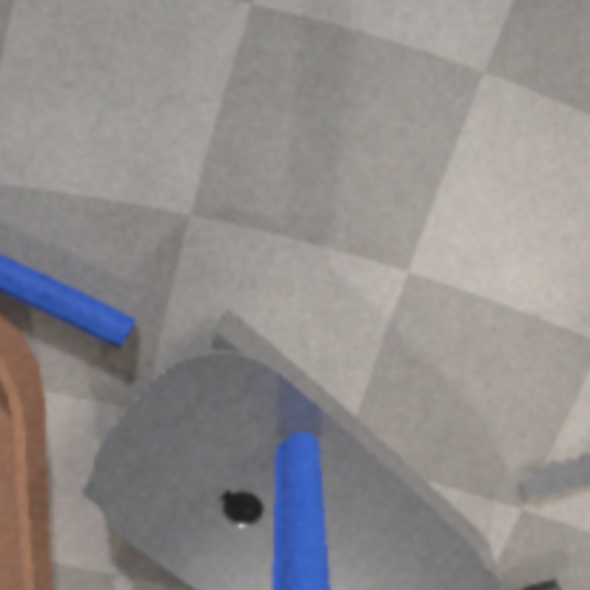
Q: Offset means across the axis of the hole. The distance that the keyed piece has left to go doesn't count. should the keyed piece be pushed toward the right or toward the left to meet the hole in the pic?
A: toward the left
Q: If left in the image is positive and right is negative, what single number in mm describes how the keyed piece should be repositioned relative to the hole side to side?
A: +10 mm
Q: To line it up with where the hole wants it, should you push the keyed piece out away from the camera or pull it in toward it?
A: Push out
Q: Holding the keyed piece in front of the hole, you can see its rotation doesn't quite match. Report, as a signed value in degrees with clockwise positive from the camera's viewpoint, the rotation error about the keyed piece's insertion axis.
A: -42 degrees
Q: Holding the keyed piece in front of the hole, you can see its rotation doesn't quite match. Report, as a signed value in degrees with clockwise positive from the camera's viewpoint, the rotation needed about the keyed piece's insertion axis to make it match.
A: +42 degrees
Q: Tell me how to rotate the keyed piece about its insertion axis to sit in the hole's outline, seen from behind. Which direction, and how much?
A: Clockwise, 42 degrees
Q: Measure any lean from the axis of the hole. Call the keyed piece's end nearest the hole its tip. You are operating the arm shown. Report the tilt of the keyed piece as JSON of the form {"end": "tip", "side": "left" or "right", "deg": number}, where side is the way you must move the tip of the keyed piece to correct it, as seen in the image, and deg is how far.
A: {"end": "tip", "side": "right", "deg": 2}
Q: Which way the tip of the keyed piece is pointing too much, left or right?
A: It points too much to the left.
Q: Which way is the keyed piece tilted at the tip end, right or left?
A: Left
